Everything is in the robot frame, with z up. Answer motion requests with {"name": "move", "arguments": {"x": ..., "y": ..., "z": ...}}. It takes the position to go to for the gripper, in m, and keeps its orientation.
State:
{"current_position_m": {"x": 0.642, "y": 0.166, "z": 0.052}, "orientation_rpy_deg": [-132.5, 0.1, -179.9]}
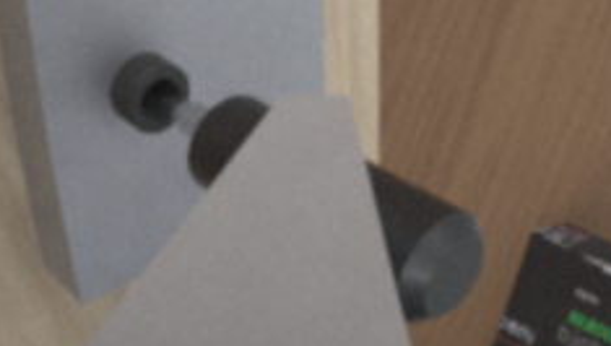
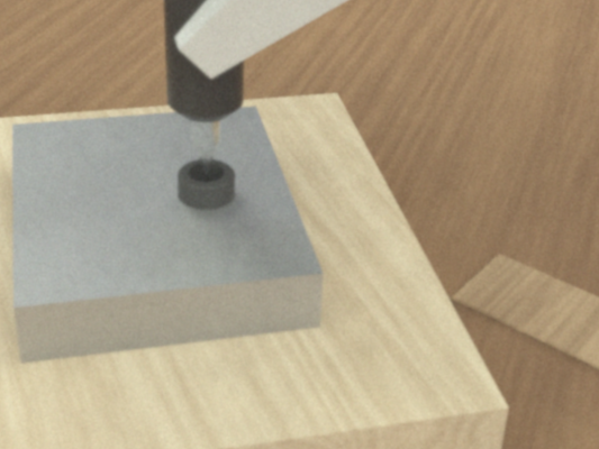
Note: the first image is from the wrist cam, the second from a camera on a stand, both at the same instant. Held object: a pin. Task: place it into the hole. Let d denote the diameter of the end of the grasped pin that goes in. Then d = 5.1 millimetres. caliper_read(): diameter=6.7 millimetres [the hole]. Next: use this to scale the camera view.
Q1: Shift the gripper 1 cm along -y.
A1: {"name": "move", "arguments": {"x": 0.642, "y": 0.156, "z": 0.052}}
